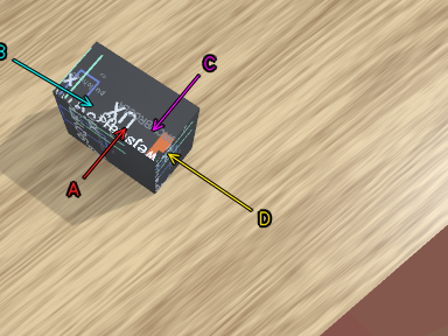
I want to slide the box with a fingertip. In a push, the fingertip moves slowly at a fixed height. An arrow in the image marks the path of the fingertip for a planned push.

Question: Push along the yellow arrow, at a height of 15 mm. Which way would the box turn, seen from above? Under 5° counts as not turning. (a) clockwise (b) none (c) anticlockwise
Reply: b

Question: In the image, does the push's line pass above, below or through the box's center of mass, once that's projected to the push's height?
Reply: Through it

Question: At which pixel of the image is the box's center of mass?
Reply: [127, 121]

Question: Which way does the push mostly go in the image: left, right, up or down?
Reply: left

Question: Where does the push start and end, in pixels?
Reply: From [251, 210] to [169, 154]
